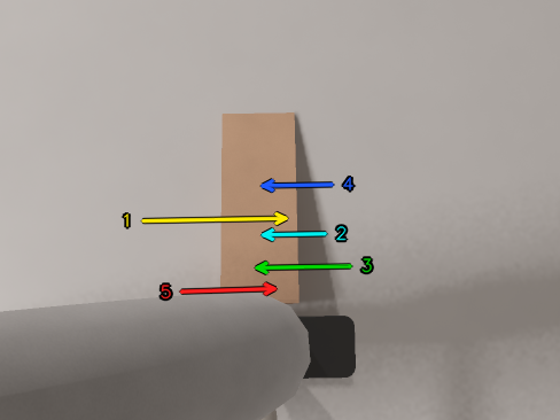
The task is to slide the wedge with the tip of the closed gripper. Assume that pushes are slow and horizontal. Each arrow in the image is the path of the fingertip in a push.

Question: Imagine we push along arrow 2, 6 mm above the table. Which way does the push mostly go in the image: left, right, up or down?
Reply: left

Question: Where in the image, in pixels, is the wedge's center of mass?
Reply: [259, 233]

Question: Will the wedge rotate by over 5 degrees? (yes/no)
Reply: no
